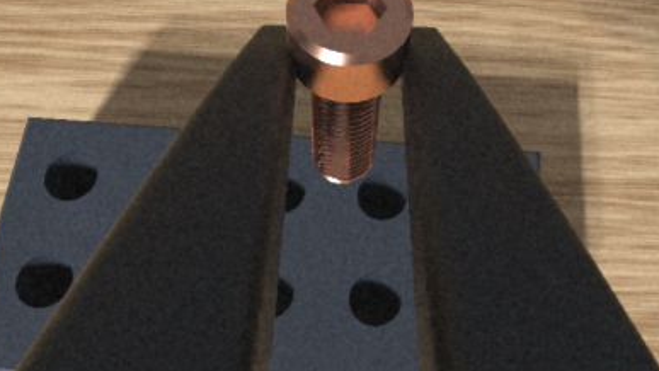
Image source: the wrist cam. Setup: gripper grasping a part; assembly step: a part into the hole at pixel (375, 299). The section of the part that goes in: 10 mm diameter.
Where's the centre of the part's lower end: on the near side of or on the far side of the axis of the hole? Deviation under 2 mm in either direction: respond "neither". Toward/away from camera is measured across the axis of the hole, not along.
Far side
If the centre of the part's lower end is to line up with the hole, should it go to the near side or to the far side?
Near side
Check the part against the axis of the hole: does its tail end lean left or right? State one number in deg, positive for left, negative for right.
0
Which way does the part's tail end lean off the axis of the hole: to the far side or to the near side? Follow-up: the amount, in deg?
Far side, 3 degrees
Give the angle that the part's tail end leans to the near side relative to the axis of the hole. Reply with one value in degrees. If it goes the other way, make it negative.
-3
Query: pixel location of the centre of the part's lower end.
[343, 156]
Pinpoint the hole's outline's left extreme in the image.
[348, 297]
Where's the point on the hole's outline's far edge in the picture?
[377, 272]
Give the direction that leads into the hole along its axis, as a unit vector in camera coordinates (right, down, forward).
[-0.10, 0.51, 0.85]
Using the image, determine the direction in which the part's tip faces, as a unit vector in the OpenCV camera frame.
[-0.11, 0.56, 0.82]
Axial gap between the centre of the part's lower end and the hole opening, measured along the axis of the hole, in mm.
Hard to tell when looking along the axis: about 34 to 53 mm. A look from the side would settle it.
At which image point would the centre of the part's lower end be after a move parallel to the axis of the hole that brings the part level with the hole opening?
[341, 239]
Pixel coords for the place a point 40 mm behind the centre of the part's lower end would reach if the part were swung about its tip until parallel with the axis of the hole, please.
[346, 28]
